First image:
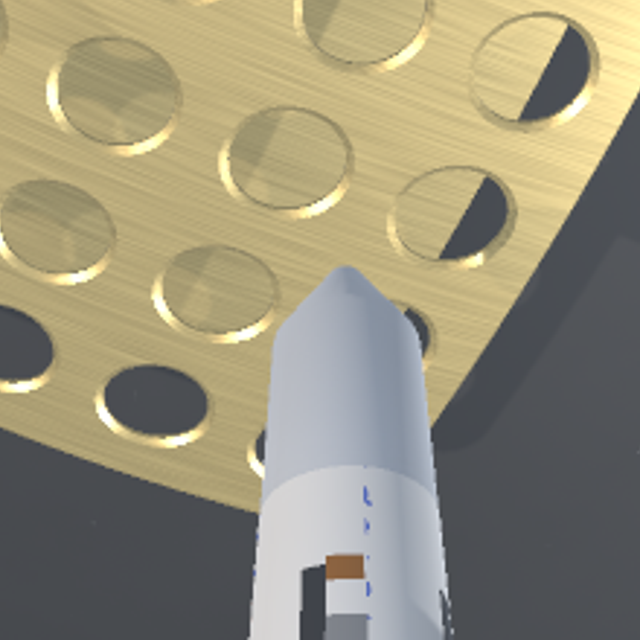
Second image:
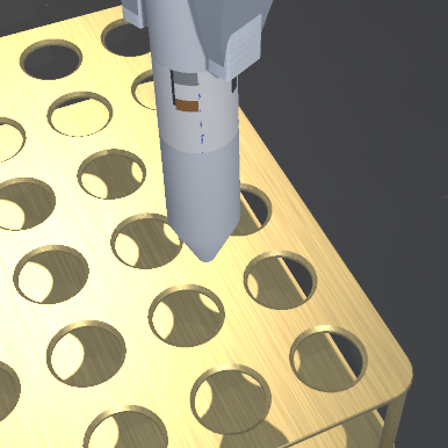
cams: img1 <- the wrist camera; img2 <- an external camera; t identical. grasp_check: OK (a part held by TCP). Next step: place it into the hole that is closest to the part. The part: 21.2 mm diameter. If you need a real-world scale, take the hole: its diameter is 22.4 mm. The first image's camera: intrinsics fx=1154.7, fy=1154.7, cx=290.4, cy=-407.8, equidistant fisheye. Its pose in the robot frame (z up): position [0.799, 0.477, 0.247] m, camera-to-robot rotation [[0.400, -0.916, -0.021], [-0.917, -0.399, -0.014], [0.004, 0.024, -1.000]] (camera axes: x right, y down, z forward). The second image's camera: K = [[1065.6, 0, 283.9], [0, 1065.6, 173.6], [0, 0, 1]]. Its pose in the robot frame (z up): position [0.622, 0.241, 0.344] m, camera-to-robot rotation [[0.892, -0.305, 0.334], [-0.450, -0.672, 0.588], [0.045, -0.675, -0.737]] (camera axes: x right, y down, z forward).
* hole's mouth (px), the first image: [287, 164]
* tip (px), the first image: [345, 278]
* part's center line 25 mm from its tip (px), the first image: [347, 376]
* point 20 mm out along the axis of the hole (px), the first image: [287, 219]
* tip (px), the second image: [206, 255]
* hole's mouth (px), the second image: [186, 314]
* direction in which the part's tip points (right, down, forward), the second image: [-0.01, 0.69, 0.72]
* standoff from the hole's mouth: 39.1 mm
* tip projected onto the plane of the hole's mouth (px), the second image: [207, 329]
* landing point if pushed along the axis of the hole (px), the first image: [335, 162]

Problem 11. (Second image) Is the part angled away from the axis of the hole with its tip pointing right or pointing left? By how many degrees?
1.6° right

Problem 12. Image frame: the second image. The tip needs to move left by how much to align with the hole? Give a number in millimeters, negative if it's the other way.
+6.8

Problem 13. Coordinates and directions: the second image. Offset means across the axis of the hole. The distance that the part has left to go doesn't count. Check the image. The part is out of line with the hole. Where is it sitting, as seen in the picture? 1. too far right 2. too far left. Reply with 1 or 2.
1

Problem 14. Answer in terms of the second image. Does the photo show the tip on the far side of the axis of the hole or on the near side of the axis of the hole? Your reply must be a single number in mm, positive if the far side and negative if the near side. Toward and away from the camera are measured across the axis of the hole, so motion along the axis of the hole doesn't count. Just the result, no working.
-6.1

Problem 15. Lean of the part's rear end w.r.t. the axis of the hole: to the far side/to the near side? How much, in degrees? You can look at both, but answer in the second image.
1.2° to the far side
